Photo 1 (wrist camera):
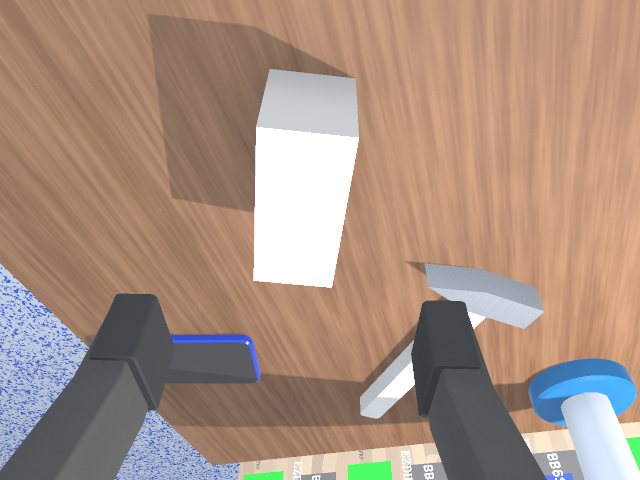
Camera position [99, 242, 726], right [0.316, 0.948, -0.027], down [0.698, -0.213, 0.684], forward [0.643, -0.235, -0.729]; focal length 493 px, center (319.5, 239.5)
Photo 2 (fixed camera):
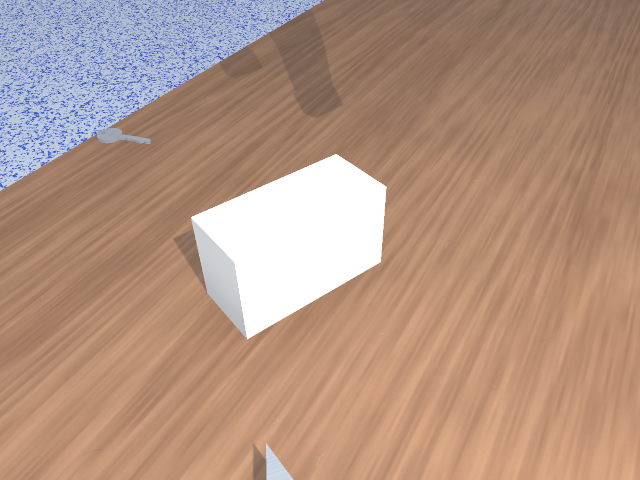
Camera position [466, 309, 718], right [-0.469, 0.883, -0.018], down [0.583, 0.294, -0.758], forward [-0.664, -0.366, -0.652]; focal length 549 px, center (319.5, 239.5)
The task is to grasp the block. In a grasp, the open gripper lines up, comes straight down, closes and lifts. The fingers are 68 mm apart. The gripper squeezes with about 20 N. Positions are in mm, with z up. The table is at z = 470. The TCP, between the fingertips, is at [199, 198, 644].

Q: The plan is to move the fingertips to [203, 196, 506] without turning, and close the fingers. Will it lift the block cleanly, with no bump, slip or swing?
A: Yes.

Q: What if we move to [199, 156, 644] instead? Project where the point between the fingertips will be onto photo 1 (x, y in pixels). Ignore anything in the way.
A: [157, 350]

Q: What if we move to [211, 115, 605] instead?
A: [108, 300]

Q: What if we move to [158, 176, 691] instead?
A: [48, 439]

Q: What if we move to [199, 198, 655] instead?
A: [288, 360]

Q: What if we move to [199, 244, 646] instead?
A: [464, 301]

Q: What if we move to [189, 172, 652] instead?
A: [182, 347]

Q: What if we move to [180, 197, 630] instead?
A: [265, 242]
